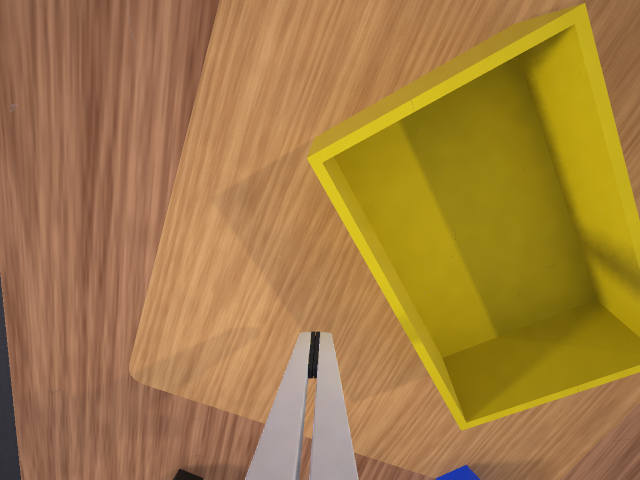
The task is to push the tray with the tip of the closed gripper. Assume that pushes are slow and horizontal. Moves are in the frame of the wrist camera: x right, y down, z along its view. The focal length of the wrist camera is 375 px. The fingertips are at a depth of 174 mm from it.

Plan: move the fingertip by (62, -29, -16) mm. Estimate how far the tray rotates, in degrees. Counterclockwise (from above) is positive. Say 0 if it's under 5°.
0

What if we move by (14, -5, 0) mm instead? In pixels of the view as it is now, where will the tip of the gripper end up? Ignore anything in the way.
(346, 325)
